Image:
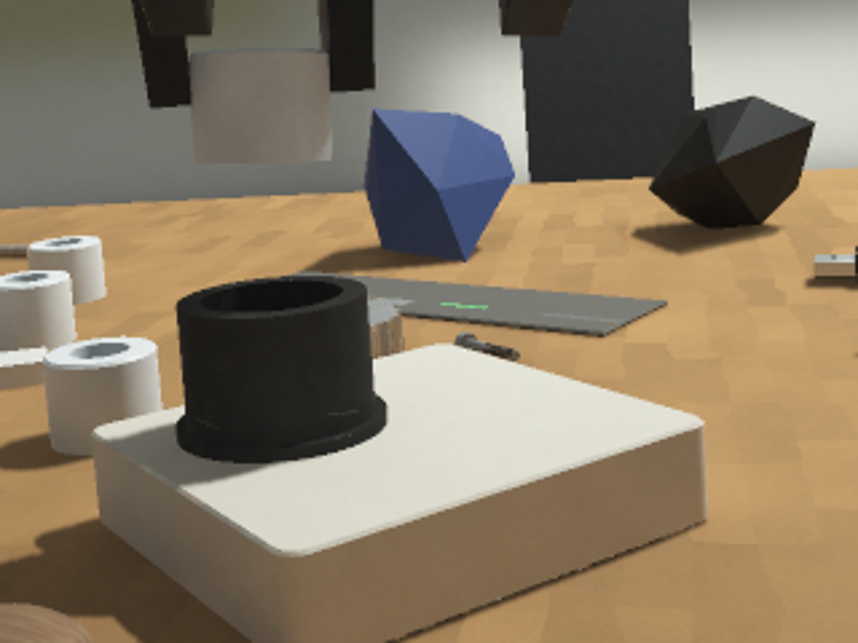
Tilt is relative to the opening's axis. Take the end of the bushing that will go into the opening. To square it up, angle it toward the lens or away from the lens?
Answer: Away from the lens
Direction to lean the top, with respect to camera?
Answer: Toward the camera.
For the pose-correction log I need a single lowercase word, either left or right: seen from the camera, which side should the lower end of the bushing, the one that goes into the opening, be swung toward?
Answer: right
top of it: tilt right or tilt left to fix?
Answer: left
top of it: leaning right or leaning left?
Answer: right
